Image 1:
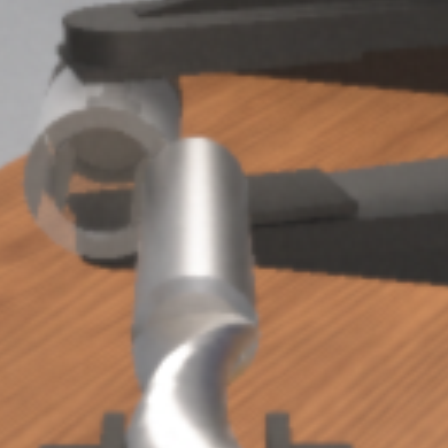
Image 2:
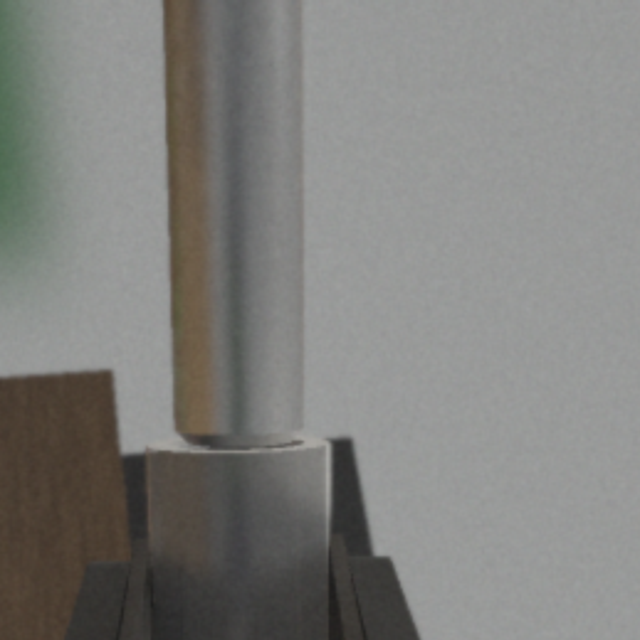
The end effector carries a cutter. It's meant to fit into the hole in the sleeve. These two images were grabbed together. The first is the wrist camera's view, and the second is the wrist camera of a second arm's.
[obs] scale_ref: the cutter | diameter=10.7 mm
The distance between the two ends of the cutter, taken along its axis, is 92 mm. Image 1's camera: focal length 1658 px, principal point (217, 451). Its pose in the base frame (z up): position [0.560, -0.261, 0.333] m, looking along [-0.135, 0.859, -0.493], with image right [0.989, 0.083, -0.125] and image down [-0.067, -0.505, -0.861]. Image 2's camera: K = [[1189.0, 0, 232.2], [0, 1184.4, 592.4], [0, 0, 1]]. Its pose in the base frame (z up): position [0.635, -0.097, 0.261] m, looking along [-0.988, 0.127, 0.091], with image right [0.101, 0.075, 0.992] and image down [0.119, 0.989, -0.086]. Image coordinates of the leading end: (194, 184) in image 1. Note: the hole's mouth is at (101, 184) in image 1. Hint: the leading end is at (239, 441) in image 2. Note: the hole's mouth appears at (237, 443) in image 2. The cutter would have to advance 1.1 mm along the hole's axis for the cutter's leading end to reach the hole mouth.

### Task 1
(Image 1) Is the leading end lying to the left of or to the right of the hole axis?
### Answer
right
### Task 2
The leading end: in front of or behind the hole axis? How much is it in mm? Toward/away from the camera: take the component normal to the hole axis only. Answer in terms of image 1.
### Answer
1.2 mm in front
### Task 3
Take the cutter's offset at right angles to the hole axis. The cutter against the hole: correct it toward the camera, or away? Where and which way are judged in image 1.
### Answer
away
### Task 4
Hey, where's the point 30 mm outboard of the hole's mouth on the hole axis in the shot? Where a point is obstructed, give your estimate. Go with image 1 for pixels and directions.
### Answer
(85, 288)
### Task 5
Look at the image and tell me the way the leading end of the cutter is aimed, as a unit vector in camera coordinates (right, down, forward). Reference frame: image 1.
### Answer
[-0.01, -0.45, 0.89]
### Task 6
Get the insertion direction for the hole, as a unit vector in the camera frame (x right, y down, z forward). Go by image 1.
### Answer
[-0.01, -0.45, 0.89]
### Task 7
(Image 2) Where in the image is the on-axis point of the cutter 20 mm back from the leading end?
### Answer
(235, 188)
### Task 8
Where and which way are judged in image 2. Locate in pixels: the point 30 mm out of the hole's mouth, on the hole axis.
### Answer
(232, 90)
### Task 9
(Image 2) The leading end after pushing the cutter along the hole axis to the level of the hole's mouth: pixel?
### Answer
(239, 454)
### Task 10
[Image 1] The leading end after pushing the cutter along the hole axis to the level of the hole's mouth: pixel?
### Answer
(194, 181)
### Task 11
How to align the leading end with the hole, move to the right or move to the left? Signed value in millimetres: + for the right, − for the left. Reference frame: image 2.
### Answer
-0.1
